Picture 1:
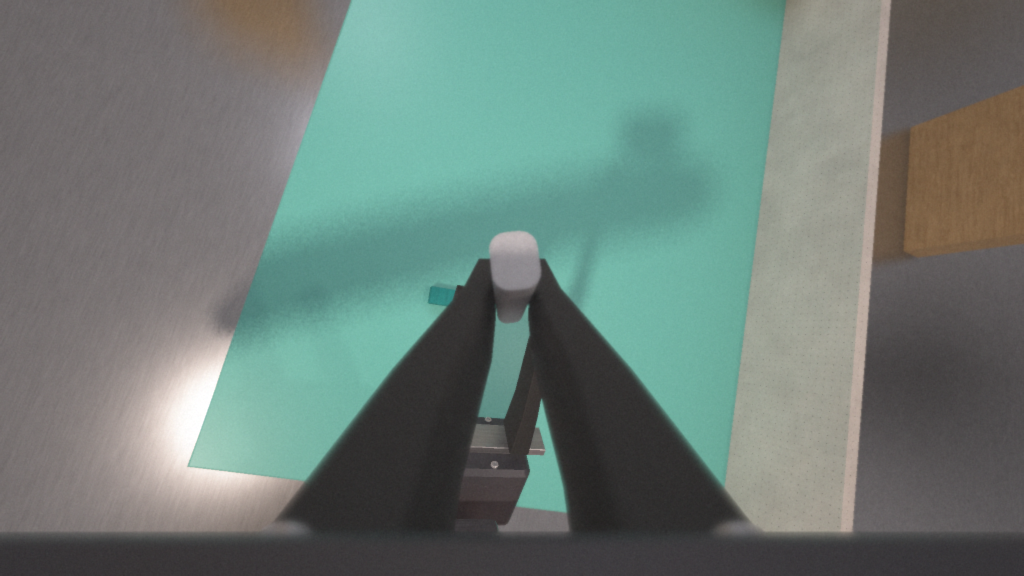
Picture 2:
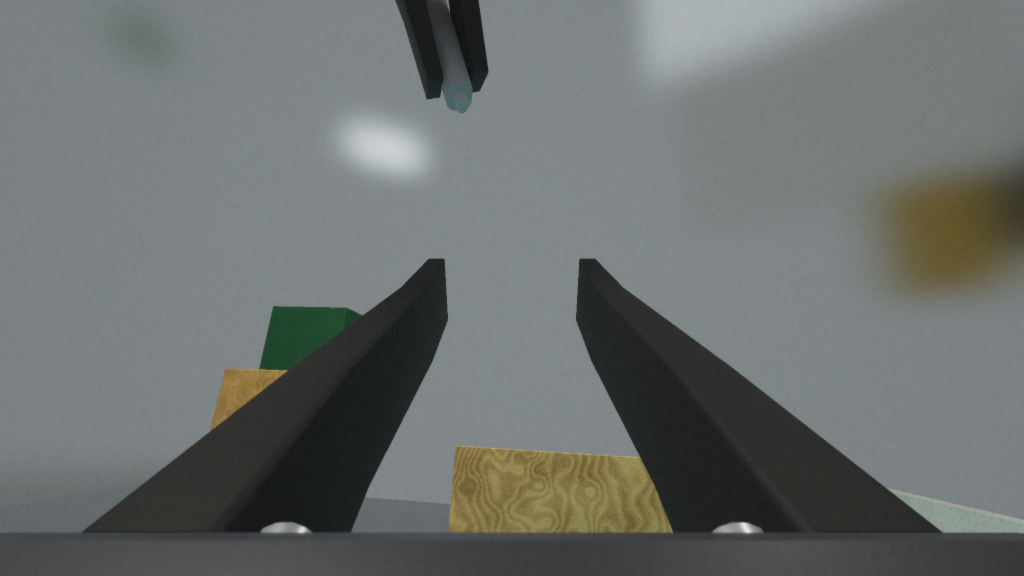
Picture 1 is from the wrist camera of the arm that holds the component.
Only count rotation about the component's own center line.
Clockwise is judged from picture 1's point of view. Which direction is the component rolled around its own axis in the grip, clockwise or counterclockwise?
Counterclockwise
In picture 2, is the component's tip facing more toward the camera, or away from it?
Toward
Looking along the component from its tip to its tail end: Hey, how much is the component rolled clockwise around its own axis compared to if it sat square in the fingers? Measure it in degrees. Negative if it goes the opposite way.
7
